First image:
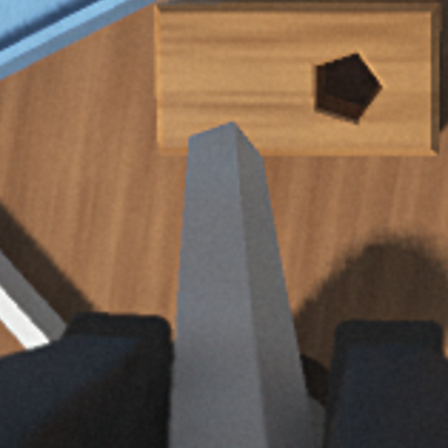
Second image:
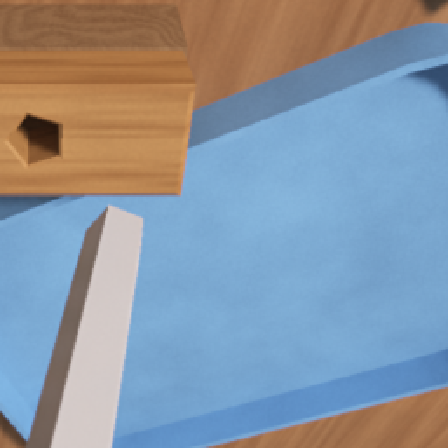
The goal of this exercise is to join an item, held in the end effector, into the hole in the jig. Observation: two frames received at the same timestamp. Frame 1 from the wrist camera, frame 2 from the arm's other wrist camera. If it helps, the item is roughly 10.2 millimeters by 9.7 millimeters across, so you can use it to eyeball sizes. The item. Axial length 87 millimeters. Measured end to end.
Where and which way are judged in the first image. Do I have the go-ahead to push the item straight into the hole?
Not yet. Tilt the item's rear end 10° left and 4° up in the image, pivoting on its tip. Shift the item 14 mm right and 4 mm up in the image. Then guide it straight in.

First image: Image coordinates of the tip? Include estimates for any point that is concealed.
(222, 157)

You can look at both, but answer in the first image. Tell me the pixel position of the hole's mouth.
(346, 87)

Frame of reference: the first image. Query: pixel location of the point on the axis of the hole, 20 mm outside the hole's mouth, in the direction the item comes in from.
(339, 104)

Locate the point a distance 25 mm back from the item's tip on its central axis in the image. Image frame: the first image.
(225, 218)

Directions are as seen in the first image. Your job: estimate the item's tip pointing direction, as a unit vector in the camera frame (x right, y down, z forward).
[-0.18, -0.17, 0.97]

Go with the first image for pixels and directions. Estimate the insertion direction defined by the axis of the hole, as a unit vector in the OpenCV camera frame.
[0.00, -0.09, 1.00]

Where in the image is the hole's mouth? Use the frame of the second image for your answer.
(36, 141)

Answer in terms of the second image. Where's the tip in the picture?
(117, 231)

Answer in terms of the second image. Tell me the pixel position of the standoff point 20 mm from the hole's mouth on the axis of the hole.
(35, 186)

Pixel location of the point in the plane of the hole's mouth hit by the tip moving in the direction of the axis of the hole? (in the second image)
(101, 125)

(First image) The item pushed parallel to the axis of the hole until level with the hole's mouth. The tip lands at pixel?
(264, 108)

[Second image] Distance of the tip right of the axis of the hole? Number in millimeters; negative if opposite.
15

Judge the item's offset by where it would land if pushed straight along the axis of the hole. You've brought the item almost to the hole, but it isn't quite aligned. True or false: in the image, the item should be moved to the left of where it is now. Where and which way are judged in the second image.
True

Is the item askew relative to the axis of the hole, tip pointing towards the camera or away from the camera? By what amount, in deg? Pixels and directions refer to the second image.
away, 5°

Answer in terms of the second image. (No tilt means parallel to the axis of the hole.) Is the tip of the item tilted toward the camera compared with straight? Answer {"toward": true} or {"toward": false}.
{"toward": false}
